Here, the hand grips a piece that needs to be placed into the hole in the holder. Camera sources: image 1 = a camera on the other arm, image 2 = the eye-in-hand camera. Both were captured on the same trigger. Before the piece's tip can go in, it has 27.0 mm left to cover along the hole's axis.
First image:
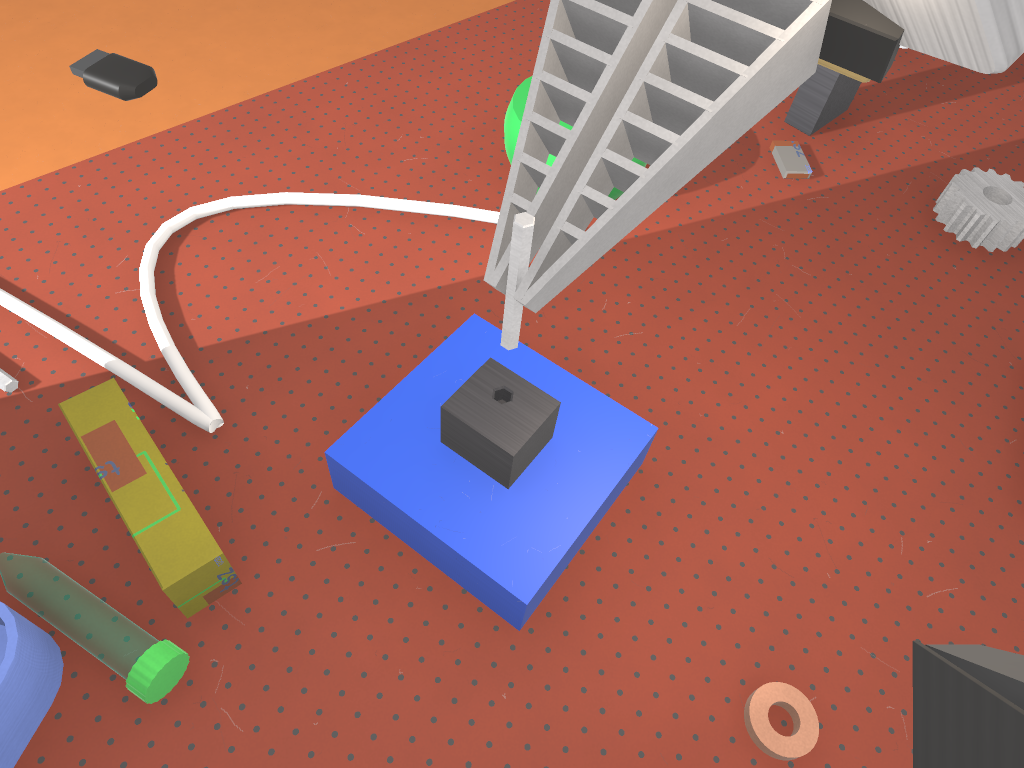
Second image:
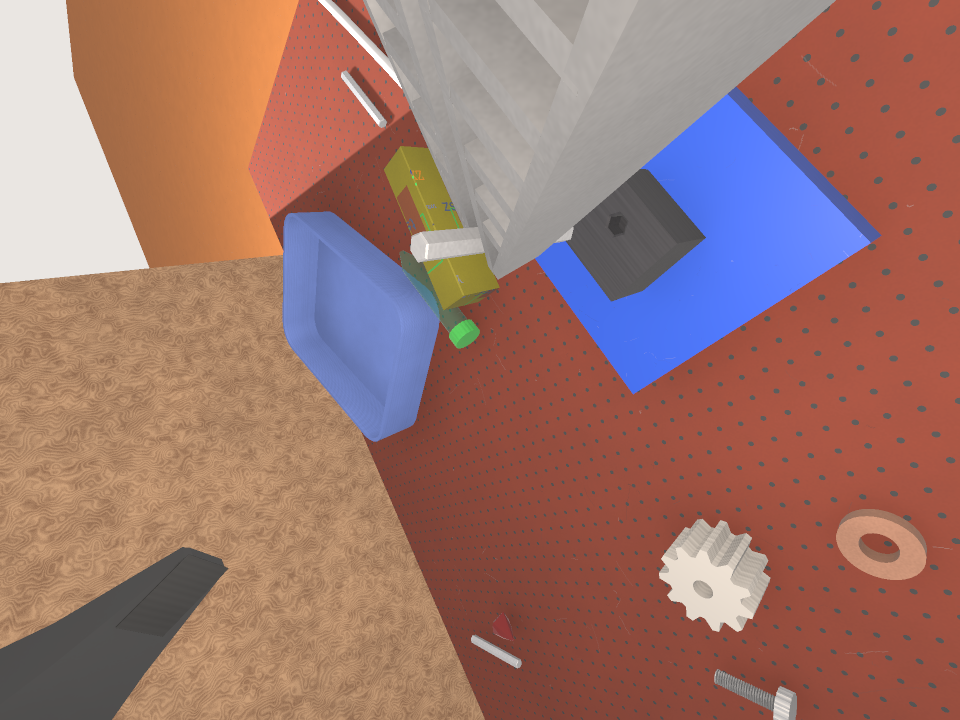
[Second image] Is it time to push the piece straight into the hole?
Yes. It's lined up and straight, so guide it straight in.
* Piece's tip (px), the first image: [509, 343]
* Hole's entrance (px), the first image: [502, 394]
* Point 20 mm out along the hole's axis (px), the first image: [507, 357]
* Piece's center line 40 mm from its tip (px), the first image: [521, 244]
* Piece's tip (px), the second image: [565, 230]
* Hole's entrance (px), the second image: [616, 224]
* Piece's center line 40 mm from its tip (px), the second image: [450, 243]
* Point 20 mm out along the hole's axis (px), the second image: [579, 228]
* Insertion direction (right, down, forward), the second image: [0.70, -0.26, 0.67]
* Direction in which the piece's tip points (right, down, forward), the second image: [0.70, -0.26, 0.67]
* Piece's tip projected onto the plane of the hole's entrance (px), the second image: [616, 224]
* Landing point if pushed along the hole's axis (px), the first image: [503, 395]
